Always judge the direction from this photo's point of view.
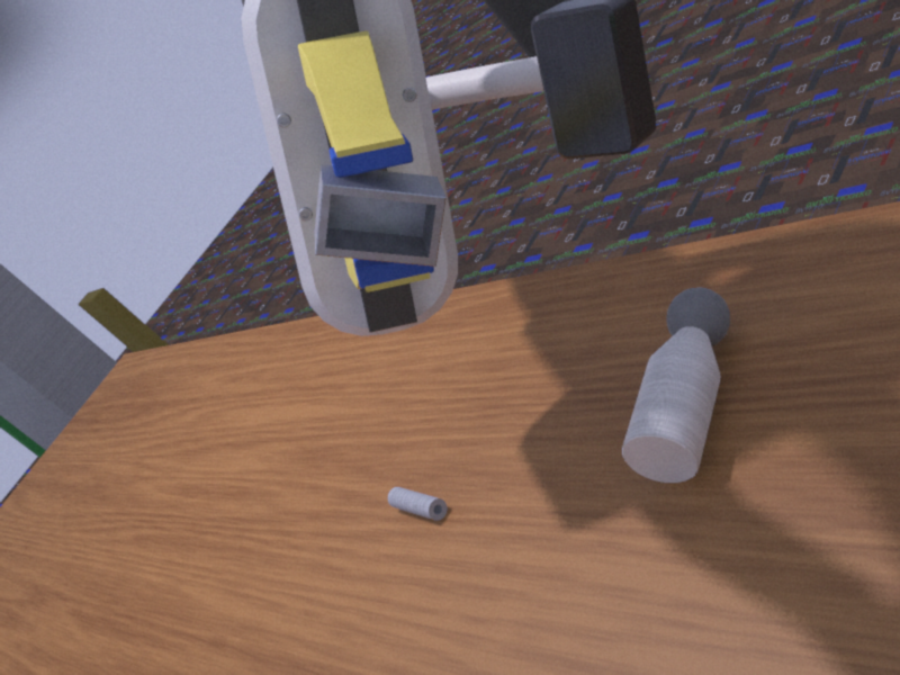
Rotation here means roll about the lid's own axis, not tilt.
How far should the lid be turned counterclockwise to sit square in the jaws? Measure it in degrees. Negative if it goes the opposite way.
18

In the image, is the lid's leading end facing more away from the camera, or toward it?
Toward
